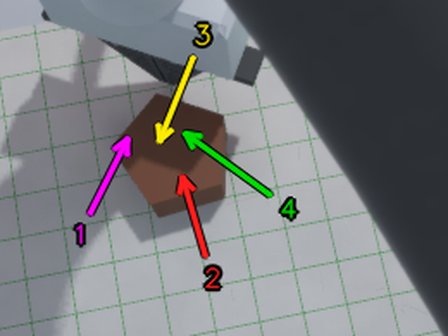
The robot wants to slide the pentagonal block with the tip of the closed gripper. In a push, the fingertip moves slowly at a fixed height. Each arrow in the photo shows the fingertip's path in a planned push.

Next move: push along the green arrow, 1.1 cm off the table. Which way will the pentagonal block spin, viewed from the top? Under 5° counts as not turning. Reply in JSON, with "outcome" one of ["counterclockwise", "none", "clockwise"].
{"outcome": "counterclockwise"}
